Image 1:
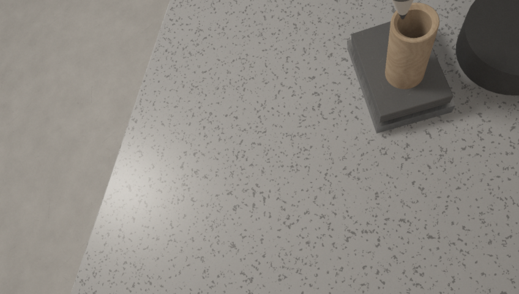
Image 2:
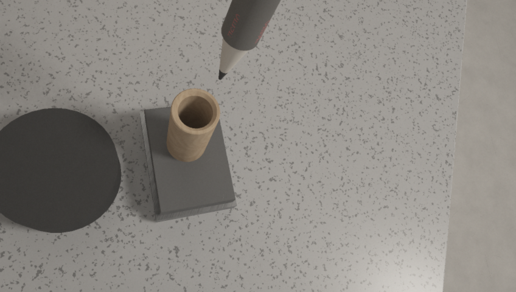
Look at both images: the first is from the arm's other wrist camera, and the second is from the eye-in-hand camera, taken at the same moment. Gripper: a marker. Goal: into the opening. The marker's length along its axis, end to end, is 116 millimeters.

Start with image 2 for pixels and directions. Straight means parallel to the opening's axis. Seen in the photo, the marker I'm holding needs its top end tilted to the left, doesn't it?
Yes

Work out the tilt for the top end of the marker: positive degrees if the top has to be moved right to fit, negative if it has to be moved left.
-3°

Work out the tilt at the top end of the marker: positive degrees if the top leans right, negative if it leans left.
+3°

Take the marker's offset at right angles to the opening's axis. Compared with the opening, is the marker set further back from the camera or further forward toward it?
Further back

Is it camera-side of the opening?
No.

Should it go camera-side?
Yes.

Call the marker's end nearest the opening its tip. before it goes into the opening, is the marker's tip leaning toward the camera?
yes

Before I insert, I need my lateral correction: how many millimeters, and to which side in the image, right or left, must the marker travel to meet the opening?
4.7 mm, left

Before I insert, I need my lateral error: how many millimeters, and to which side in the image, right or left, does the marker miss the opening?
4.7 mm, right

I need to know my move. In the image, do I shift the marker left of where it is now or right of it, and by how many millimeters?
Left of it, 4.7 mm
